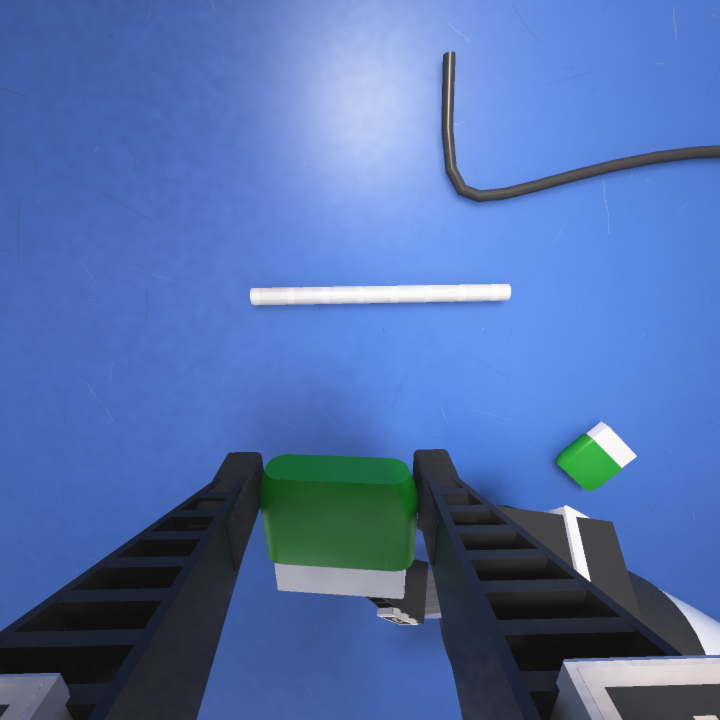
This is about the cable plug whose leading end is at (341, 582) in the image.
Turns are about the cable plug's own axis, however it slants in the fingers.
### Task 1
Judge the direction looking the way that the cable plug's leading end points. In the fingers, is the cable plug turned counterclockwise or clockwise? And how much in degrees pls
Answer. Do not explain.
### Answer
Clockwise, 5°

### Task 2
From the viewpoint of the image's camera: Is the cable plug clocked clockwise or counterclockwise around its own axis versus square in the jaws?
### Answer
Clockwise
